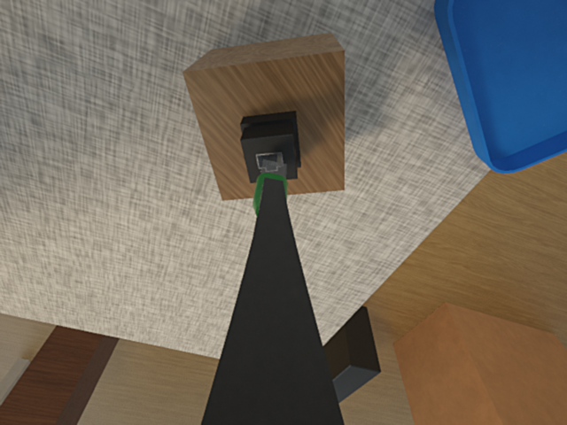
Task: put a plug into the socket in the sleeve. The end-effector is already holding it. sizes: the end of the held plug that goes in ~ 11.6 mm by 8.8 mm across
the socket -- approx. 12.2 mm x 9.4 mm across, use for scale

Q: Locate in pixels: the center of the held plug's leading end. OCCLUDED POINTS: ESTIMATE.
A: [273, 167]
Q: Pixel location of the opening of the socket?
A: [269, 160]
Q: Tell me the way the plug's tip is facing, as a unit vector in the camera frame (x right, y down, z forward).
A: [0.03, -0.62, 0.79]
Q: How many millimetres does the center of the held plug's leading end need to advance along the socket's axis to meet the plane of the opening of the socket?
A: 7 mm
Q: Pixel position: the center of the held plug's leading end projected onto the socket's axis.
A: [268, 167]
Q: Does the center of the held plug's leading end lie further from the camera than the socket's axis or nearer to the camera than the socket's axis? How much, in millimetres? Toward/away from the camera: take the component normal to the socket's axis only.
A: 1 mm nearer
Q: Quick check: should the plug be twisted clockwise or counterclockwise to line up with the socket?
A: counterclockwise
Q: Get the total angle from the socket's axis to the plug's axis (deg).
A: 0
